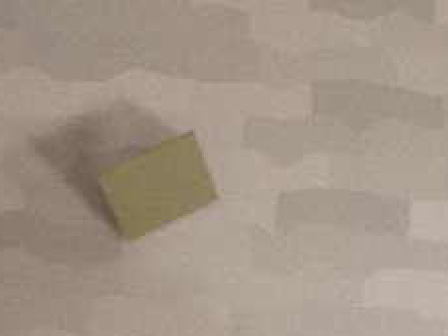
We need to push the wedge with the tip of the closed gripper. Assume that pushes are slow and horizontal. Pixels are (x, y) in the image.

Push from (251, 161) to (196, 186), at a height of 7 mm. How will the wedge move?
It slides, and turns clockwise by about 15° (seen from above).
